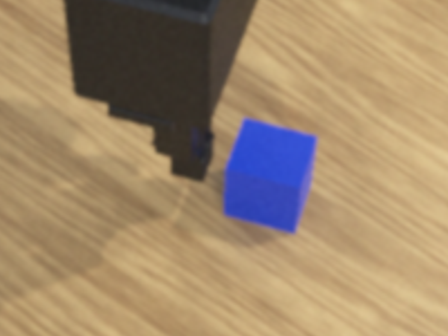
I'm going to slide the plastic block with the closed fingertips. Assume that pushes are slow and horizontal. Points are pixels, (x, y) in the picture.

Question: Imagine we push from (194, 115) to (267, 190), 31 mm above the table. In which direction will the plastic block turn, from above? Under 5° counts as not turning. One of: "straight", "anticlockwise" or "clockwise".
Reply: anticlockwise
